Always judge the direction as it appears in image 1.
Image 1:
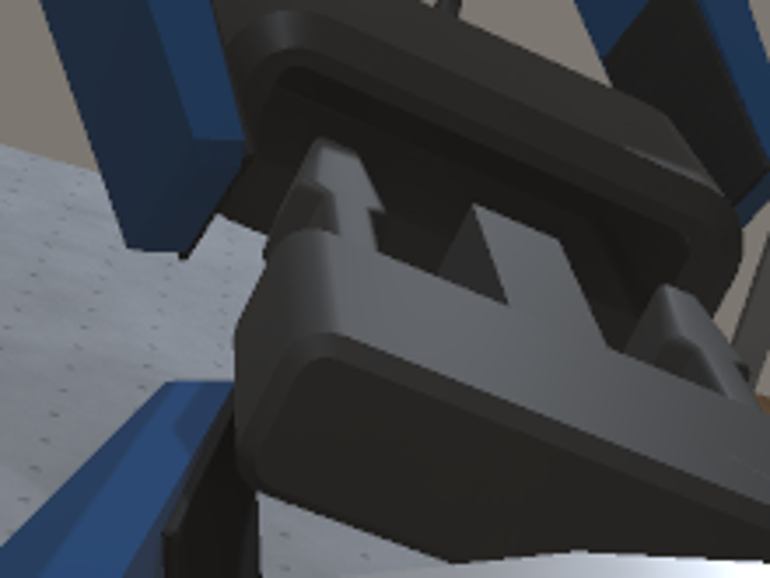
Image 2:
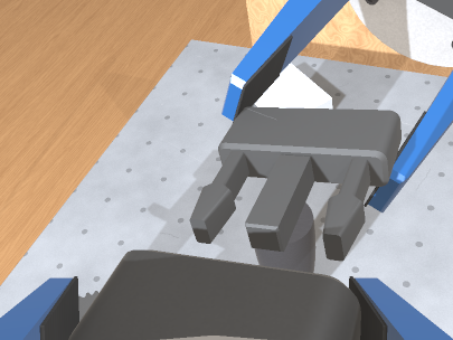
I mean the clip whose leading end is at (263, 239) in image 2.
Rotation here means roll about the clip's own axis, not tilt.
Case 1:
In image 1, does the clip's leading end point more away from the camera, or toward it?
Away
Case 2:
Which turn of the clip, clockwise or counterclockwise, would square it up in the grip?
Counterclockwise
